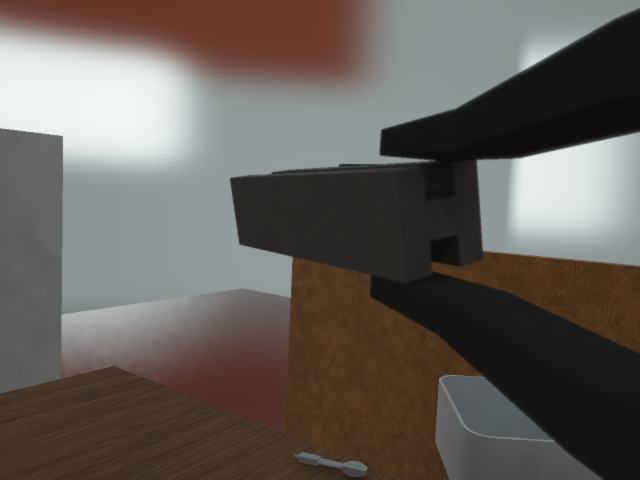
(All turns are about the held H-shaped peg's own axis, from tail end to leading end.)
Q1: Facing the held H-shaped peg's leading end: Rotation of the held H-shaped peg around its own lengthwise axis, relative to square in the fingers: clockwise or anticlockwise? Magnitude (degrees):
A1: clockwise, 11 degrees
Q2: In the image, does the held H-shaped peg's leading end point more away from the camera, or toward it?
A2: away
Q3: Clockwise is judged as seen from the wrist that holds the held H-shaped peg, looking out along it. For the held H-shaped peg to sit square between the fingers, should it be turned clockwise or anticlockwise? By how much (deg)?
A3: clockwise, 11 degrees
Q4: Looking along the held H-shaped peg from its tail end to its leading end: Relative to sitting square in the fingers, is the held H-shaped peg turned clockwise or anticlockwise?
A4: anticlockwise
